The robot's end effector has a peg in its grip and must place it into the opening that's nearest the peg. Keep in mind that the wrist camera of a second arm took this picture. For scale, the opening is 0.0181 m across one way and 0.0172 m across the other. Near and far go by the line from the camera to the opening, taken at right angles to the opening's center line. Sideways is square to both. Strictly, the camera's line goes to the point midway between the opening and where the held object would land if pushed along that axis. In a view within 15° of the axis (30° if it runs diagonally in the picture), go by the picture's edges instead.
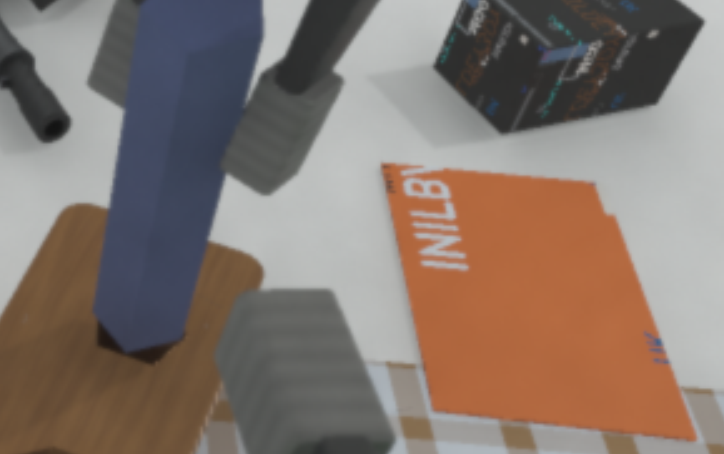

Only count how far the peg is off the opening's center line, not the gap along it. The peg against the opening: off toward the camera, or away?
toward the camera
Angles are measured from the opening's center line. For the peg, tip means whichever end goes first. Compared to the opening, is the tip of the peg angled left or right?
Right.
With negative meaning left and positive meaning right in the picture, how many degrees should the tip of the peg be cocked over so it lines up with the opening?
-2°
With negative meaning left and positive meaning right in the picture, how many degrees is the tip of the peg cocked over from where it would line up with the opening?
2°
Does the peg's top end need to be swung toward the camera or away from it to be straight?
The top end needs to be swung away from the camera.
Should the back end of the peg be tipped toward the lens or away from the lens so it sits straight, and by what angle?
Away from the lens, 15°
